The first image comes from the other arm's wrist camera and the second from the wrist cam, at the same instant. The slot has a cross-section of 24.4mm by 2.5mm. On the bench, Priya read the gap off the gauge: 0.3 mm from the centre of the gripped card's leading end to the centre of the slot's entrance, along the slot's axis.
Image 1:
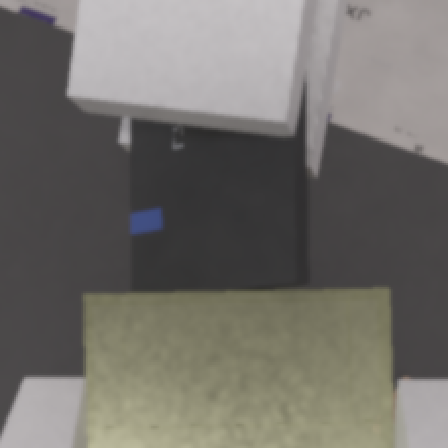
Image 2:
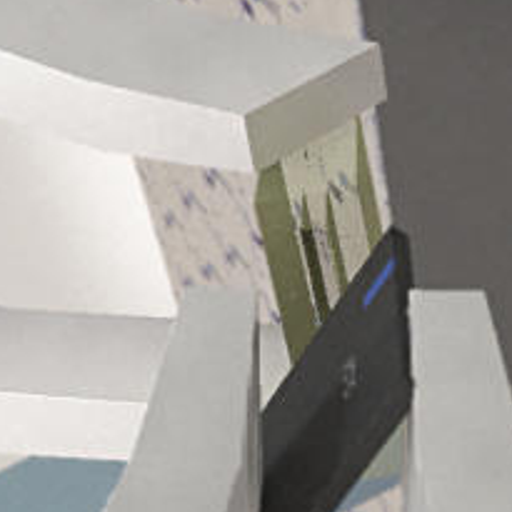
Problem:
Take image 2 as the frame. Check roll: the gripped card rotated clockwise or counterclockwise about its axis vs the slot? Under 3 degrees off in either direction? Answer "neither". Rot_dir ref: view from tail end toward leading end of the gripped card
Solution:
Clockwise
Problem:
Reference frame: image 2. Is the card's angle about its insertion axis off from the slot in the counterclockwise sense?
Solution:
No.
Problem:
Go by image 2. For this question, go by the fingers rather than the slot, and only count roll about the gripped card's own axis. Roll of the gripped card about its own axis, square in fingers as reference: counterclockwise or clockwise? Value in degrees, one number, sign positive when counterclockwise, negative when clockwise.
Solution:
-31
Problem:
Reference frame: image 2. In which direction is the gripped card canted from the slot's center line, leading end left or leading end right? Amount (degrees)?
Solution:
0 degrees
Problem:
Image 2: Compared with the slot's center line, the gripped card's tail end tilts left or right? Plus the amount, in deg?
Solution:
0 degrees
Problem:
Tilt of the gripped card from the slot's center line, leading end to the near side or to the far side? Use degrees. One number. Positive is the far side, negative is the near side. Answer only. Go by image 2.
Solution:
-1
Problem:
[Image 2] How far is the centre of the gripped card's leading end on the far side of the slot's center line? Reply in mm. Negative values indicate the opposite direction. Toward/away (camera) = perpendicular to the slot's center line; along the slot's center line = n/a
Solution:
-2.1
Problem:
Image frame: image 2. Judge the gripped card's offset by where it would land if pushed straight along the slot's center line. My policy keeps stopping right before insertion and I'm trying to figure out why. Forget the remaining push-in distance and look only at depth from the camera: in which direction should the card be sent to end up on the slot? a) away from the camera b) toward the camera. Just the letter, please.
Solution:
a
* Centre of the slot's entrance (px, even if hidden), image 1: [236, 297]
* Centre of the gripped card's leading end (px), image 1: [215, 295]
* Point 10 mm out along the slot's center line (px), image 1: [233, 205]
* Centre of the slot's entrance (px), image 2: [336, 343]
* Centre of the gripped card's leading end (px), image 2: [333, 324]
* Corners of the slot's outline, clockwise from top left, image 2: [299, 233], [325, 228], [371, 446], [348, 450]
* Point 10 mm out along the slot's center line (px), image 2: [336, 389]
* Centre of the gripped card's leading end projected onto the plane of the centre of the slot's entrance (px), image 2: [333, 323]
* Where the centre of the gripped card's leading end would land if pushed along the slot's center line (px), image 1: [215, 298]
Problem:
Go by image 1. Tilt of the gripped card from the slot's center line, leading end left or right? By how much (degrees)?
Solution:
Left, 1 degree
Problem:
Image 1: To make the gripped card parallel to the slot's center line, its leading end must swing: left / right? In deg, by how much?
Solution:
Right, 1 degree
